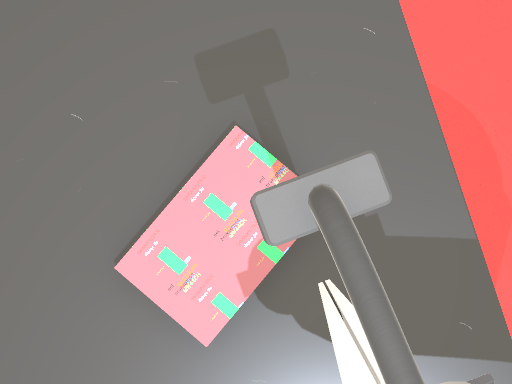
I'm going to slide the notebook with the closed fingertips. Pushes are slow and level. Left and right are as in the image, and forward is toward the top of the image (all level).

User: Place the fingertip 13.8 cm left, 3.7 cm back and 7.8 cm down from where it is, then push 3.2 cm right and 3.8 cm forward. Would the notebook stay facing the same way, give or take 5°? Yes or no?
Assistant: Yes
